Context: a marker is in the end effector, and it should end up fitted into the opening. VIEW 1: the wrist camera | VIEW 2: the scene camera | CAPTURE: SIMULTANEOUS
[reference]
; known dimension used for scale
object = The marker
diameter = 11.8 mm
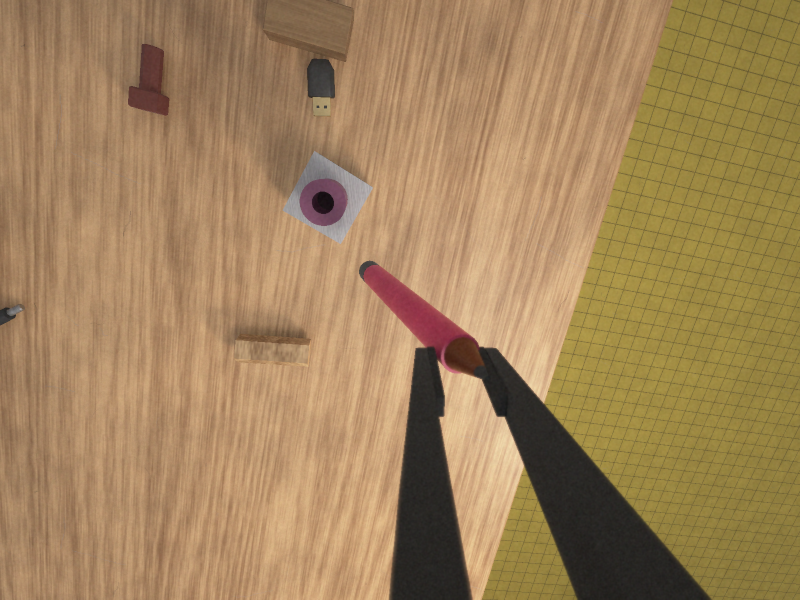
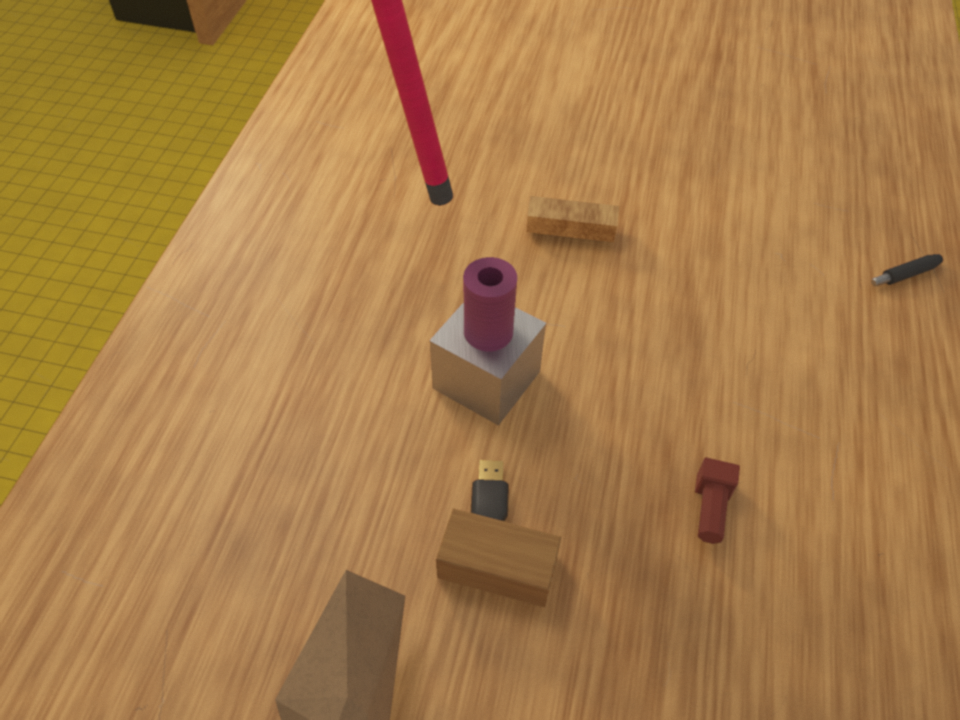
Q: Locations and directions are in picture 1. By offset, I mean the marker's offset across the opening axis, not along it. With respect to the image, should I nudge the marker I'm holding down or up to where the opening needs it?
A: up

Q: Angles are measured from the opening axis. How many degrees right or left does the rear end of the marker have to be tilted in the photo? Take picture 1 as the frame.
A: 10° left.

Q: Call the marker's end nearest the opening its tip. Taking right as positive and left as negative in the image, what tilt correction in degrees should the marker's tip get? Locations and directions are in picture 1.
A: 10°

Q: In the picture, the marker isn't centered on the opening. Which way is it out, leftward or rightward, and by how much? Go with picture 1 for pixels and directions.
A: Rightward, 24.5 mm

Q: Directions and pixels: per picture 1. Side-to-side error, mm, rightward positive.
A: 24.5 mm
